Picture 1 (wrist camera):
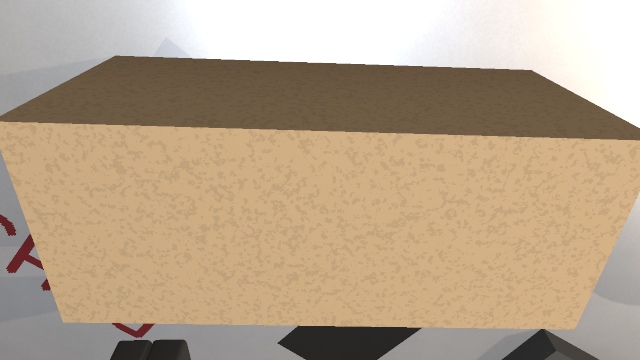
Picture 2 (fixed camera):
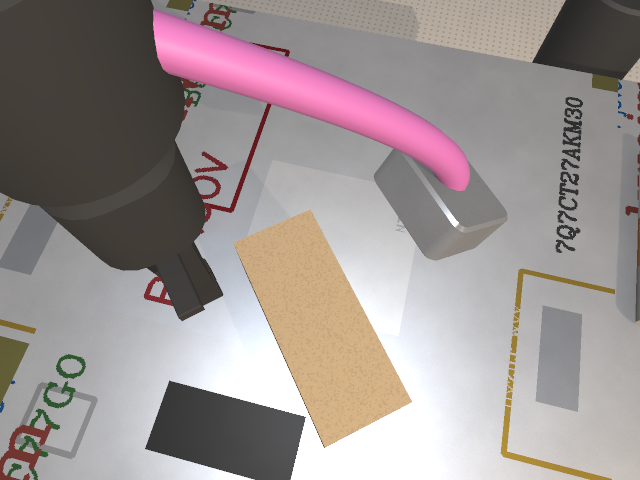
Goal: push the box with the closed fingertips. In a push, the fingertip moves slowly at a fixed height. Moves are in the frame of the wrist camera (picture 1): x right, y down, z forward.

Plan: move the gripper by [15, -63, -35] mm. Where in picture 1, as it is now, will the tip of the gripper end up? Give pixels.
[165, 132]

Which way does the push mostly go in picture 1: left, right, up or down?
up

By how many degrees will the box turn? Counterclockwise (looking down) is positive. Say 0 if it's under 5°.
-37

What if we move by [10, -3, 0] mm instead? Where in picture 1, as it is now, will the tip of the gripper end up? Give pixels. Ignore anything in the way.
[192, 347]

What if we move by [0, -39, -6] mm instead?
[150, 230]

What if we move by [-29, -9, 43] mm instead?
[127, 290]

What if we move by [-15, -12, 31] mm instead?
[151, 290]

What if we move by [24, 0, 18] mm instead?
[250, 336]
